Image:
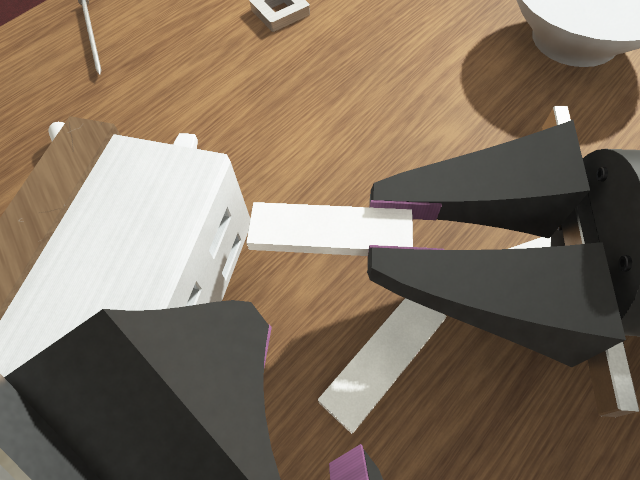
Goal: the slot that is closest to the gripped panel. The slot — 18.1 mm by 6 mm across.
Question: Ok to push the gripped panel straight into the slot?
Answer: No. Swing the gripped panel's back end 9° down in the image and 5° towards the camera, pivoting on its tip. Shift the gripped panel 5 mm down in the image and 4 mm towards the camera. Then slide it straight in.
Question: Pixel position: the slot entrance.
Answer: (220, 232)
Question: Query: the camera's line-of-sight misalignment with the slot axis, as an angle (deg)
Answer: 68°
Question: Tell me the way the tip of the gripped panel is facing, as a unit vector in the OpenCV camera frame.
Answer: [-1.00, -0.05, 0.07]
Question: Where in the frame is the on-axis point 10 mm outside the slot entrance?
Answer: (245, 238)
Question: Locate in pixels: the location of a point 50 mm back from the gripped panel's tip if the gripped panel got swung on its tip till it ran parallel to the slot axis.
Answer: (380, 252)
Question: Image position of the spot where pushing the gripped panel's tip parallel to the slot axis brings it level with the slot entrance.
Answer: (227, 220)
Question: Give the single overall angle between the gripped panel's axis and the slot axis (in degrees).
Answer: 10°
